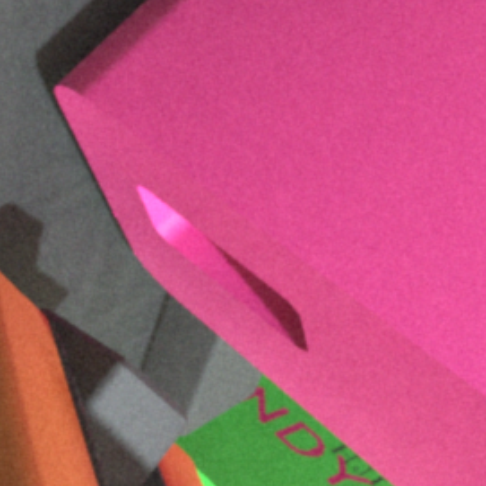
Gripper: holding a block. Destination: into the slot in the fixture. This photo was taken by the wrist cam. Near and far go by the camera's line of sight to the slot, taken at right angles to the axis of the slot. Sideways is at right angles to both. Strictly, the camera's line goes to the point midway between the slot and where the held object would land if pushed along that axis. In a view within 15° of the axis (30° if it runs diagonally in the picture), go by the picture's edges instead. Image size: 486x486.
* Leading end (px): [112, 356]
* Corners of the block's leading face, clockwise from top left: [46, 307], [125, 357], [188, 412], [102, 355]
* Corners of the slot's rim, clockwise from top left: [133, 179], [298, 308], [310, 358], [157, 234]
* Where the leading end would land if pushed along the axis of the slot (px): [208, 264]
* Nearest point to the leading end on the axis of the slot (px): [122, 362]

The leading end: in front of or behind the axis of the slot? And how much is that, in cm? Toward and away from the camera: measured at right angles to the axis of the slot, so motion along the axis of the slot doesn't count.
Behind, 0.2 cm

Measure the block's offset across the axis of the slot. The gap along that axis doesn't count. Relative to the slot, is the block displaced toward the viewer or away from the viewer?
Away from the viewer

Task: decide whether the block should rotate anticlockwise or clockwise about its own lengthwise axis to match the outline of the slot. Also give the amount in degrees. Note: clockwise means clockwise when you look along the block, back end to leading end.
Clockwise, 33 degrees

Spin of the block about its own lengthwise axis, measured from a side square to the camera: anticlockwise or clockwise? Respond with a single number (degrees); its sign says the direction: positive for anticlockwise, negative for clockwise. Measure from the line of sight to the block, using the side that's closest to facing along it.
-35
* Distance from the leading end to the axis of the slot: 0.3 cm
